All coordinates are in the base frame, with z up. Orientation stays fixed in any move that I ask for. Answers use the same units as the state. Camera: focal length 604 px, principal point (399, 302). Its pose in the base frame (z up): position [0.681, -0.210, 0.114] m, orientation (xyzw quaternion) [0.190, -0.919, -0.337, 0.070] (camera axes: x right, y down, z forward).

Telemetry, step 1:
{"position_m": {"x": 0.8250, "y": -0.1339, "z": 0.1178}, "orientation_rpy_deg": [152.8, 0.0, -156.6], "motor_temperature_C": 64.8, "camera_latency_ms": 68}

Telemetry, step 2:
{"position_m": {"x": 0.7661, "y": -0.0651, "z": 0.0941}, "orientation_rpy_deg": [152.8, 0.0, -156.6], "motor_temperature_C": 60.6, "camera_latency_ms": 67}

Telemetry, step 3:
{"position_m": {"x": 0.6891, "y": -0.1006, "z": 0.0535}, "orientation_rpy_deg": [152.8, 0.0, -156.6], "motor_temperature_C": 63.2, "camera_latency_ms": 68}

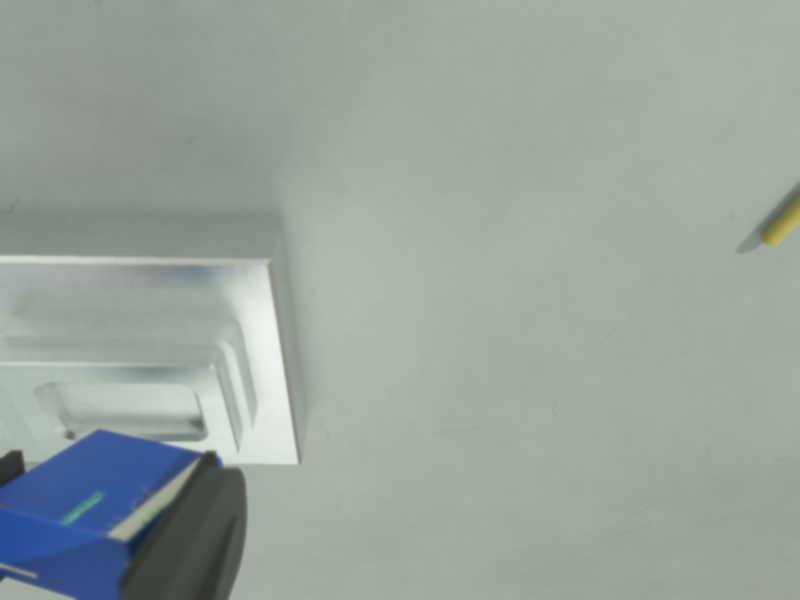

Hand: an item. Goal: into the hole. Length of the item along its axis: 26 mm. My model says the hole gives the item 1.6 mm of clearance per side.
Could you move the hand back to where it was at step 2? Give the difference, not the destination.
{"x": 0.0770, "y": 0.0355, "z": 0.0406}
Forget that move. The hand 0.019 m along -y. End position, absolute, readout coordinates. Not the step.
{"x": 0.6891, "y": -0.1196, "z": 0.0535}
